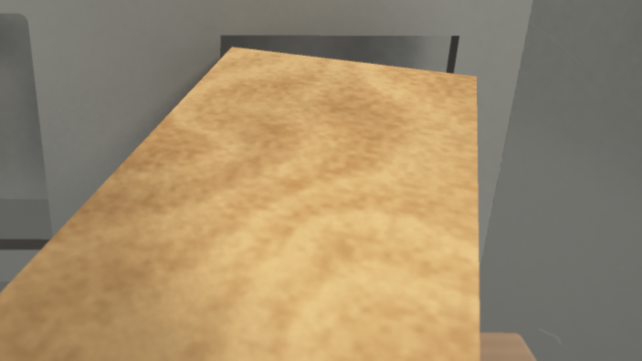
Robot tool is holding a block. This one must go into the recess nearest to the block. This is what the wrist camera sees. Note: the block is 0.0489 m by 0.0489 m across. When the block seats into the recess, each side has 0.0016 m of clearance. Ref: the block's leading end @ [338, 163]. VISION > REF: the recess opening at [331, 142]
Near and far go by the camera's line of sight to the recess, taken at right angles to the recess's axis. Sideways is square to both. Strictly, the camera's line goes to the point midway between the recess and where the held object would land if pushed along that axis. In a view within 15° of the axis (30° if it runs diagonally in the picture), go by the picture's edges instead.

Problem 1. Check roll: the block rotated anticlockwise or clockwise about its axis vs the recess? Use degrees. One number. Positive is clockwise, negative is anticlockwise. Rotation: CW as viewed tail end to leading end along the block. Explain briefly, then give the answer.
Across its leading end, its midline runs from [234, 145] to [454, 183]
Matched to the recess, that would run from [234, 145] to [454, 183]
So it's rolled about 0°
Answer: 0
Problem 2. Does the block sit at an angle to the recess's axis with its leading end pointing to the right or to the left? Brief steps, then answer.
Leading end at [338, 163]
50 mm back along its center line: [280, 323]
If it were straight, that would be at [397, 327]
The difference has a component of 109.4 px to the left
At about 6.66 px/mm, that's 109.4 / 6.66 = 16.4 mm
Its tail end leans asin(16.4 / 50) = 19° that way, so its leading end points to the right
Answer: right
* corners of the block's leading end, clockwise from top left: [234, 48], [473, 77], [437, 275], [233, 230]
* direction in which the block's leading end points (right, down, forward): [0.35, -0.40, 0.84]
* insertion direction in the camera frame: [0.02, -0.39, 0.92]
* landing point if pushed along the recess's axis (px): [330, 142]
